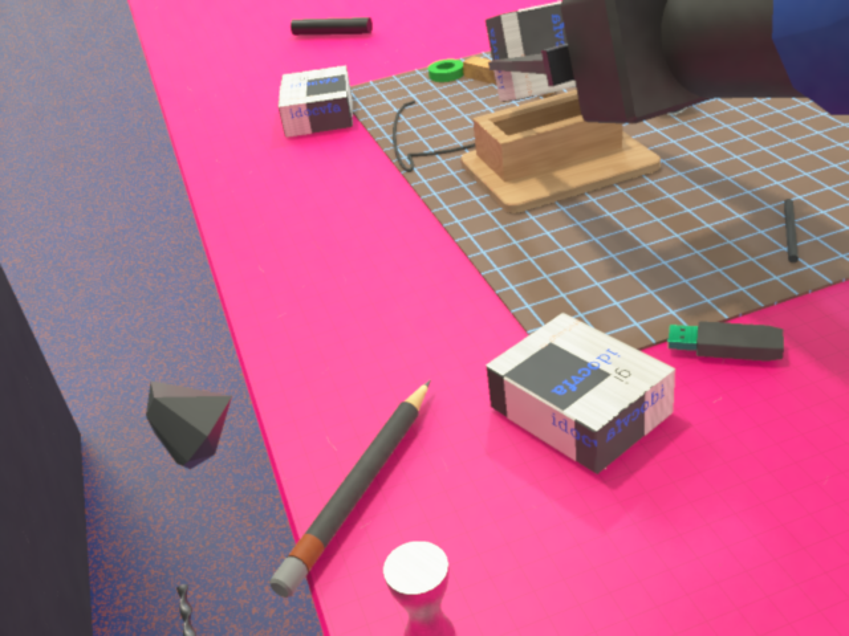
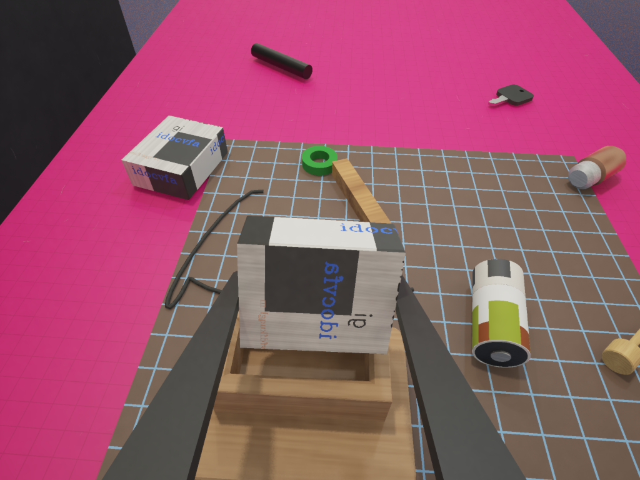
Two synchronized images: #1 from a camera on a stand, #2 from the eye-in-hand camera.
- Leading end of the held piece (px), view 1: [552, 91]
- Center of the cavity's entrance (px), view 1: [546, 113]
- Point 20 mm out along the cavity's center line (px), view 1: [544, 81]
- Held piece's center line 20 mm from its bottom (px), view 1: [546, 56]
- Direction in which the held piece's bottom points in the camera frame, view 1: [0.21, 0.95, 0.25]
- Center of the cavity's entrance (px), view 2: [301, 349]
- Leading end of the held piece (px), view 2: [314, 333]
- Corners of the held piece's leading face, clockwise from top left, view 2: [249, 314], [377, 320], [384, 354], [242, 347]
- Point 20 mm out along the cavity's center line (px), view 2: [300, 326]
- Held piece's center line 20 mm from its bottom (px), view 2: [317, 293]
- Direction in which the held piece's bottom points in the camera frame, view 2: [-0.07, 0.89, 0.46]
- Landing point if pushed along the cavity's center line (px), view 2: [314, 346]
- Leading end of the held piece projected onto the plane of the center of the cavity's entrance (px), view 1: [553, 110]
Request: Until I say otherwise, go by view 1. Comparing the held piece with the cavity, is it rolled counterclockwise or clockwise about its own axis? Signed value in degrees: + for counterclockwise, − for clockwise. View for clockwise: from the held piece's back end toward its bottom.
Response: 3
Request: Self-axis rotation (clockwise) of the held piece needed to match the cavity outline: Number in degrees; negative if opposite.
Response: 3
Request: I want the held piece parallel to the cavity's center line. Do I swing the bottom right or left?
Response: Left
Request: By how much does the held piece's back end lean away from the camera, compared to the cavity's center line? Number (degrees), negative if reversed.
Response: 20
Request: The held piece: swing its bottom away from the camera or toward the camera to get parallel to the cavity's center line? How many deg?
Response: 20° away
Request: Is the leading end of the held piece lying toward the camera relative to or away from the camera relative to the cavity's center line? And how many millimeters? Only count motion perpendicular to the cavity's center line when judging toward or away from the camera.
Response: 3.6 mm away
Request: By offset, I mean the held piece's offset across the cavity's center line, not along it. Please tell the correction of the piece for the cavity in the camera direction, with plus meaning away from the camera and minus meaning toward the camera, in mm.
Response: -3.6 mm
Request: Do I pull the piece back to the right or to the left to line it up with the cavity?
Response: left
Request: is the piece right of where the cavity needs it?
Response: yes
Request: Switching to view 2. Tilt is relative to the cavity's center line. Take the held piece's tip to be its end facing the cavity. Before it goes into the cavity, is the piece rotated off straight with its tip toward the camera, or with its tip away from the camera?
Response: It's rotated with its tip toward the camera.
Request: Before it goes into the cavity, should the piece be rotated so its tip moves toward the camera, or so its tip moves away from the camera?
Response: It should be rotated so its tip moves away from the camera.
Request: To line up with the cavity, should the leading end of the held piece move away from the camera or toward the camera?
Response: Toward
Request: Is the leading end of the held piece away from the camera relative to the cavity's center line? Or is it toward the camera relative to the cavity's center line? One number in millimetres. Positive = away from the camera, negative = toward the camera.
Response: 0.9
